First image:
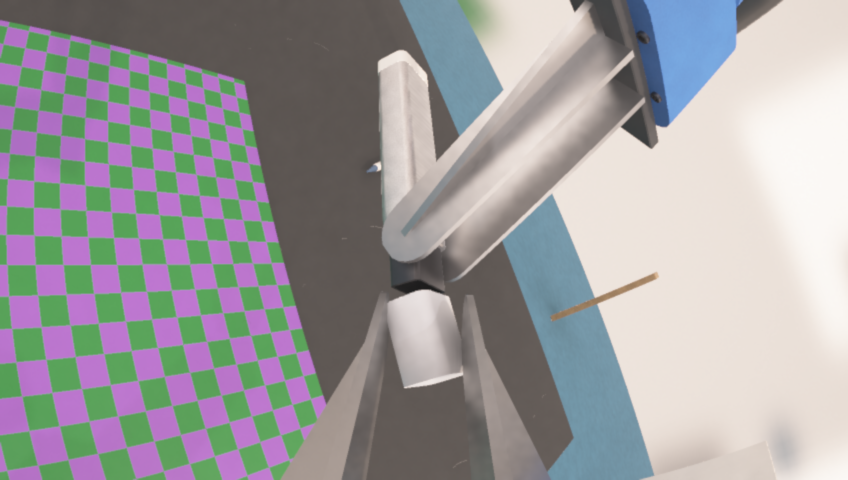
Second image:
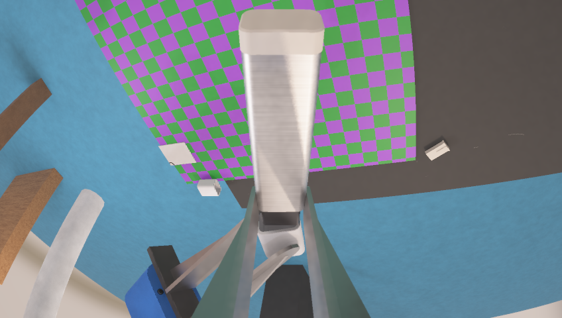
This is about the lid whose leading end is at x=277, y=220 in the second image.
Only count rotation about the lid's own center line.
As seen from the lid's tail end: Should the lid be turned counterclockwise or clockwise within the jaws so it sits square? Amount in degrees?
26° clockwise
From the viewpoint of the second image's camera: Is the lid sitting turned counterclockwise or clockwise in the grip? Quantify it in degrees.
26° clockwise
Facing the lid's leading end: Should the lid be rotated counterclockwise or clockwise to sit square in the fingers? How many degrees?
26° counterclockwise
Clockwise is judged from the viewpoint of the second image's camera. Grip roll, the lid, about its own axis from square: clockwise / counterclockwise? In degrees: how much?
26° clockwise
